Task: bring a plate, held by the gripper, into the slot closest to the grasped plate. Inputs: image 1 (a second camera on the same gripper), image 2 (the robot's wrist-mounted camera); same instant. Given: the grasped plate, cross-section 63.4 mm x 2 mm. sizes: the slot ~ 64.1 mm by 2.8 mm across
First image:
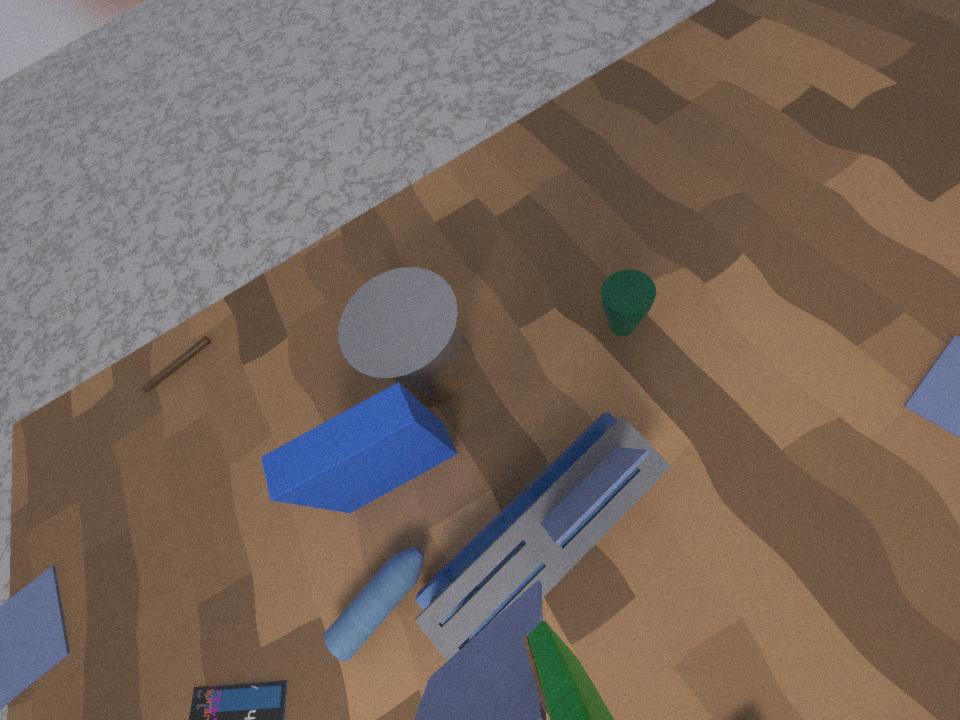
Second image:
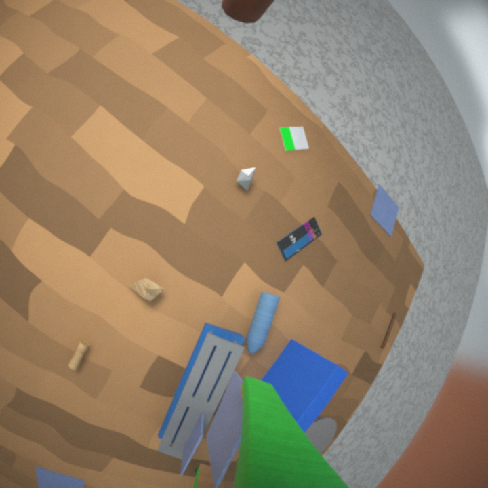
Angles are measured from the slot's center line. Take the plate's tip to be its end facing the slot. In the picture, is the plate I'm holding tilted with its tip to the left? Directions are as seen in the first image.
No
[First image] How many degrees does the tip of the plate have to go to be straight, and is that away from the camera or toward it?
7°, away from the camera
